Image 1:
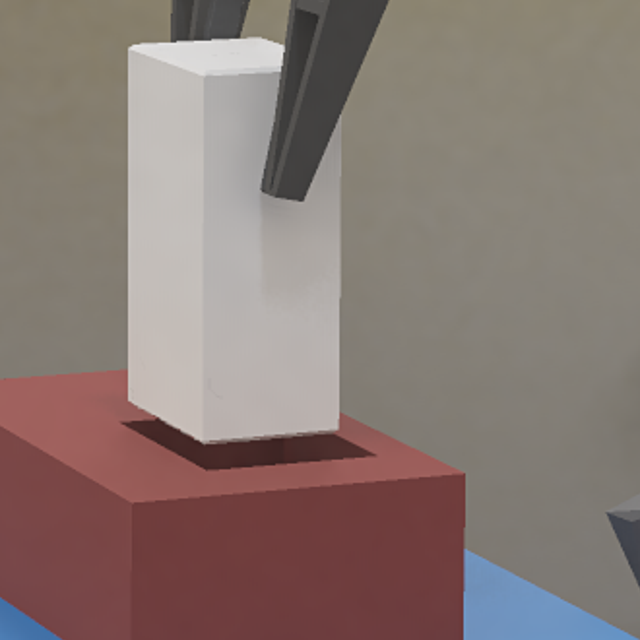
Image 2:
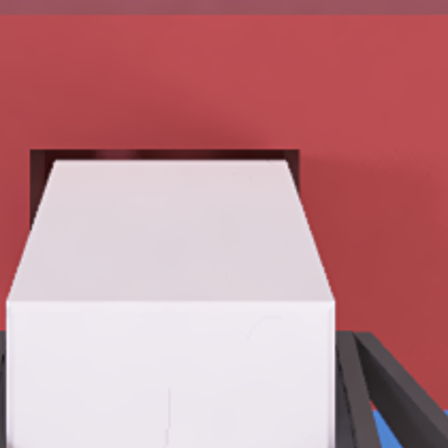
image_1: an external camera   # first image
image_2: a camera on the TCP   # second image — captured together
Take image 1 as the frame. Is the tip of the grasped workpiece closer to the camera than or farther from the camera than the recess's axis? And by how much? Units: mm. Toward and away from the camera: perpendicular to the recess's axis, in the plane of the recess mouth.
Closer, 0.1 mm

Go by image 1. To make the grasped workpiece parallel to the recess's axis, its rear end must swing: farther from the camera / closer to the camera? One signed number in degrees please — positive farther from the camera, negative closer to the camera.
0.4

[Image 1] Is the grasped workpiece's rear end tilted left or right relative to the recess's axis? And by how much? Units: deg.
Left, 0.2 degrees
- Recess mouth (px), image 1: [246, 438]
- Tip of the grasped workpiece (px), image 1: [232, 419]
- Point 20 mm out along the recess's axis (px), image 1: [248, 287]
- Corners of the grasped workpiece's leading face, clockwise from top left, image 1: [134, 405], [257, 395], [332, 433], [204, 444]
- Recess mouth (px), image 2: [164, 253]
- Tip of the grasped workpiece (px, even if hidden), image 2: [170, 244]
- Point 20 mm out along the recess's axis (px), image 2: [165, 315]
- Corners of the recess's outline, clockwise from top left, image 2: [30, 149], [299, 149], [299, 357], [30, 357]
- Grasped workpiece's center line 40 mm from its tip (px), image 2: [170, 385]
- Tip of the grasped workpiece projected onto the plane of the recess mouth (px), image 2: [170, 237]
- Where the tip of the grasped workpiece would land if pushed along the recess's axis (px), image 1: [231, 439]
